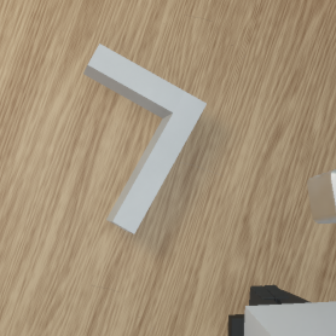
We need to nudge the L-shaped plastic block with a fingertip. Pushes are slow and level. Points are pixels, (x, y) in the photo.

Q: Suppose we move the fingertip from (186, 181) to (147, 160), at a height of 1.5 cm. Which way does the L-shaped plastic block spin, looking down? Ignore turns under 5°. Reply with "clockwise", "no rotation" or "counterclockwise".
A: clockwise
